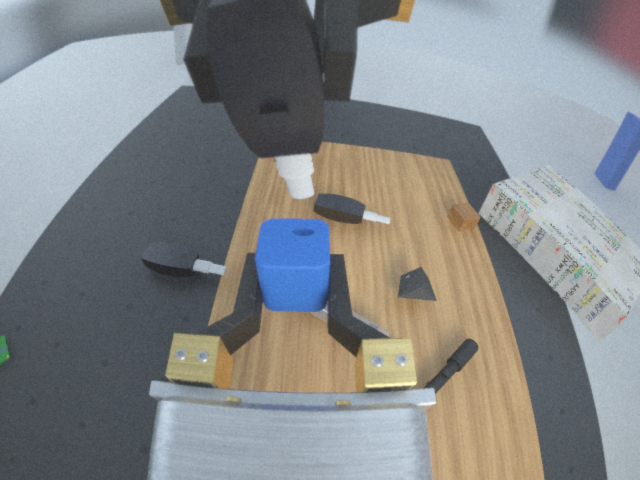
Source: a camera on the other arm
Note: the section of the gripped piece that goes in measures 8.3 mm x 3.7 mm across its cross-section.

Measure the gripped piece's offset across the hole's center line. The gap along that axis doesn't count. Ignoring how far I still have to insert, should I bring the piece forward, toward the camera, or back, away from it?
I should bring it back.
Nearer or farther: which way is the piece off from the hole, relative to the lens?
Nearer
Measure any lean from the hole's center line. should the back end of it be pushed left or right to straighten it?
right
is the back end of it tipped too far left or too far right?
left
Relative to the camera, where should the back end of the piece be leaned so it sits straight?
Away from the camera
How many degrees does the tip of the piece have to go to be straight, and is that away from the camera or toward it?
16°, toward the camera
